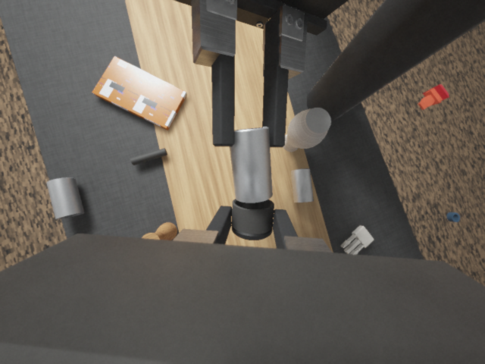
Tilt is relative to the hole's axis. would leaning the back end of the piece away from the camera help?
yes
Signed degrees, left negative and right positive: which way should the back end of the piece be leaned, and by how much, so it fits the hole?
+8°
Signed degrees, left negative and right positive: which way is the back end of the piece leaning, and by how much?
-8°
